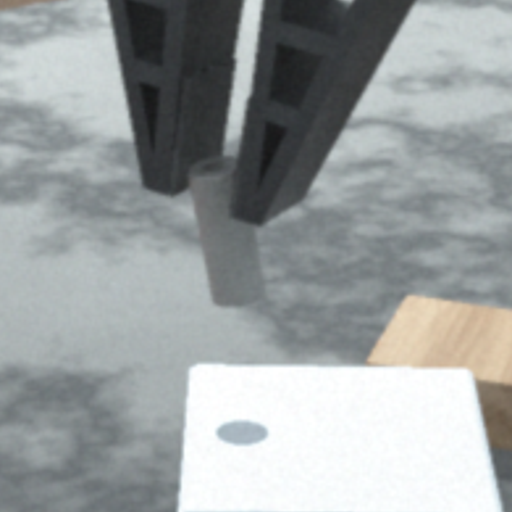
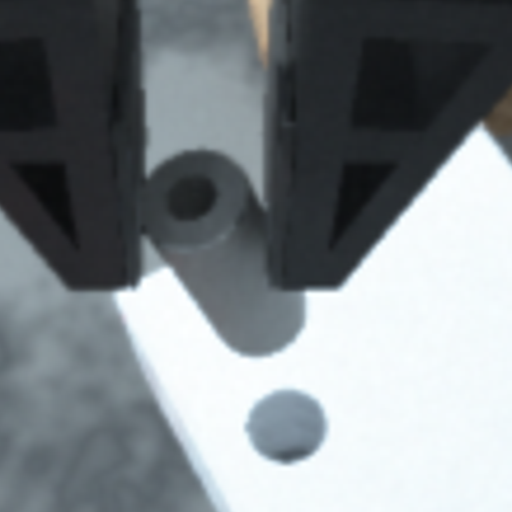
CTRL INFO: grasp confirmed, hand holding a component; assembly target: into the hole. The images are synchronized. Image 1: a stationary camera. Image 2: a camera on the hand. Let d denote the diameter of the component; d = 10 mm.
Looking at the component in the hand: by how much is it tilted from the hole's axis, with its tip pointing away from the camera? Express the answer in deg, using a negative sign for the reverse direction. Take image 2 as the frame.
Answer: 4
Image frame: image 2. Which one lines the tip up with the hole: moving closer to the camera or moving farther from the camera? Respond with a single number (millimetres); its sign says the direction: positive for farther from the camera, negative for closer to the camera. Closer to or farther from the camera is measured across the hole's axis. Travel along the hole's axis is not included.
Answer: -0.3
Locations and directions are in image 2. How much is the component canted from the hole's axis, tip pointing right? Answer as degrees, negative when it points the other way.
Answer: 9
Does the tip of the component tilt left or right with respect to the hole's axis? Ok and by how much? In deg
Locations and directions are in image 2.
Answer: 9 degrees right
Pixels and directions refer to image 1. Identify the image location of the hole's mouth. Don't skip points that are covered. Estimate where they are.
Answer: (242, 432)
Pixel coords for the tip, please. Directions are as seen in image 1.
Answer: (239, 295)
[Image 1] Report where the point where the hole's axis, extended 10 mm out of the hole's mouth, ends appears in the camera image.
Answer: (242, 385)
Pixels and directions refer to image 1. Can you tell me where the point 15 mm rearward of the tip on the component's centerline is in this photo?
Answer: (224, 217)
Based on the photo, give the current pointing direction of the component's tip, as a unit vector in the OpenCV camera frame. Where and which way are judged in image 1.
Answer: [0.17, 0.83, 0.53]
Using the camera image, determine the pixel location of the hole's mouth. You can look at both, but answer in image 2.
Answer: (286, 425)
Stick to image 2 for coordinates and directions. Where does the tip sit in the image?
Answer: (260, 313)
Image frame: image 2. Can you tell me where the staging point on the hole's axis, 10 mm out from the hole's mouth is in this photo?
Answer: (281, 390)
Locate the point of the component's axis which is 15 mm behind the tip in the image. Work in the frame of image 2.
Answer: (221, 247)
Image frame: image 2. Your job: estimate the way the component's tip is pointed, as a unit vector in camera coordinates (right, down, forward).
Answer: [0.27, 0.20, 0.94]
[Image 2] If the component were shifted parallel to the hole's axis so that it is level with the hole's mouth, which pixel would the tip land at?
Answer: (278, 424)
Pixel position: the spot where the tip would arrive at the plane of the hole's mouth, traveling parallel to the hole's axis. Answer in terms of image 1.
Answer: (237, 430)
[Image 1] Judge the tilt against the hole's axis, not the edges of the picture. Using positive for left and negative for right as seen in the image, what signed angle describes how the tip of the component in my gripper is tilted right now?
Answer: -10°
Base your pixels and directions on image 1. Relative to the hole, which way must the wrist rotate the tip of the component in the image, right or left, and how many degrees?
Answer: Left, 10 degrees
